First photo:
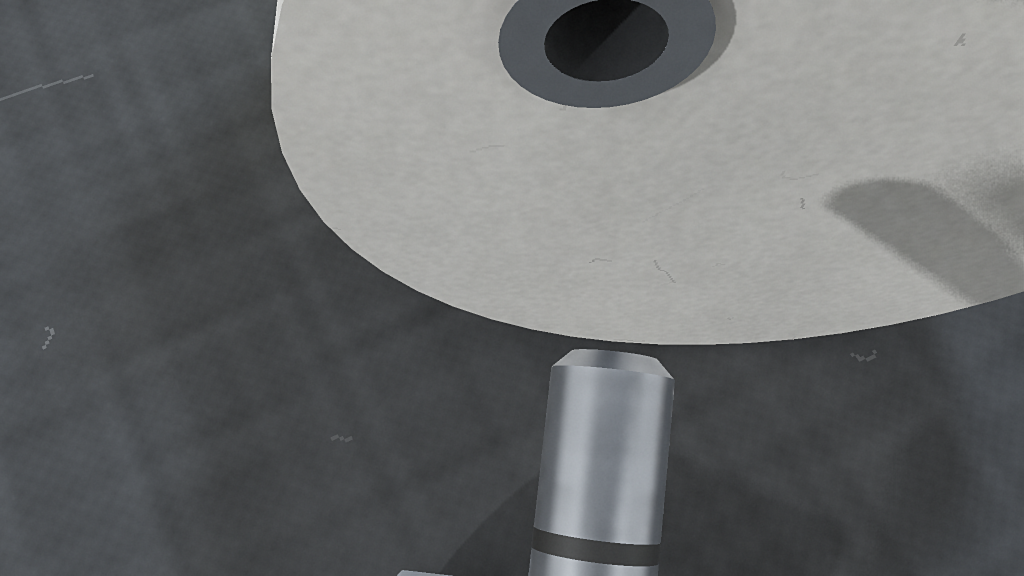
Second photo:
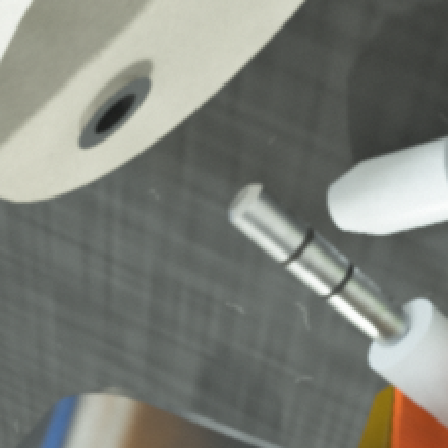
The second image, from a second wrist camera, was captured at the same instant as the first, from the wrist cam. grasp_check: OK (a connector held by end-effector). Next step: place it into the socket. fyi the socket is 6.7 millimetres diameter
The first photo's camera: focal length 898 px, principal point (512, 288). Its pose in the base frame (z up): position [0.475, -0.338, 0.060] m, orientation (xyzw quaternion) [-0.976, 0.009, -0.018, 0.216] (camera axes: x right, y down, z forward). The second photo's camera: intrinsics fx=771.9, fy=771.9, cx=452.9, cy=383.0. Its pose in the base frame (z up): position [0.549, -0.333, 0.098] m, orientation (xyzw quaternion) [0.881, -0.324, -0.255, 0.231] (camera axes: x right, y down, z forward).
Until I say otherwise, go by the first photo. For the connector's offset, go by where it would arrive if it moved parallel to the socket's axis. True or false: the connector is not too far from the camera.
False

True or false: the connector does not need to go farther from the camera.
True

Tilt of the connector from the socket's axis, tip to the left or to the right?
Right

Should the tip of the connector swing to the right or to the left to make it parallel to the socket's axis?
Left

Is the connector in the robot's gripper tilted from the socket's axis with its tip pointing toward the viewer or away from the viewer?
Toward

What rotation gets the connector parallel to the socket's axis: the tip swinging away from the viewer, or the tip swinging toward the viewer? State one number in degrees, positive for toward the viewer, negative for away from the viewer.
-15
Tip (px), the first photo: (614, 355)
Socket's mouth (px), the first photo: (606, 42)
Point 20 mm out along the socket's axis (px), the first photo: (637, 395)
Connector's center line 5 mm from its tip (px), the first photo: (604, 453)
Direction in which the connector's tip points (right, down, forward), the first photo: [0.12, -0.98, 0.16]
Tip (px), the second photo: (239, 198)
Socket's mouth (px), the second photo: (115, 113)
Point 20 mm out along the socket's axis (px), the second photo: (242, 236)
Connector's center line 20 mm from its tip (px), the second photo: (351, 293)
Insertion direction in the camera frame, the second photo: [-0.69, -0.68, -0.24]
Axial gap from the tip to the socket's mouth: 16.2 mm
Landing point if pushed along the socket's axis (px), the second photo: (141, 101)
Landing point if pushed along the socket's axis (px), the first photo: (594, 99)

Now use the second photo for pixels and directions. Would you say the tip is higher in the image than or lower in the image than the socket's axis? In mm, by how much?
3.2 mm higher
